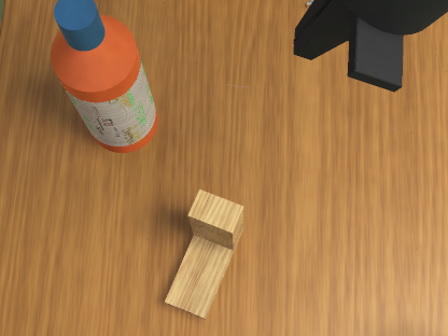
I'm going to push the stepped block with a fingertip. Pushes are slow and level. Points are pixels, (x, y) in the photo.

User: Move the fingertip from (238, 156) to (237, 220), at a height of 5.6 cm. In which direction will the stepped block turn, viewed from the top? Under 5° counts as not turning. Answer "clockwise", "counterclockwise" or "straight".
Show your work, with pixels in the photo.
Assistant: In the photo, it goes mostly down.
The center of mass is at (212, 239). Projected to the push's height, it's at (210, 230).
The push's line passes right of the center of mass.
Pushing down, right of the center of mass, turns it clockwise.
Answer: clockwise
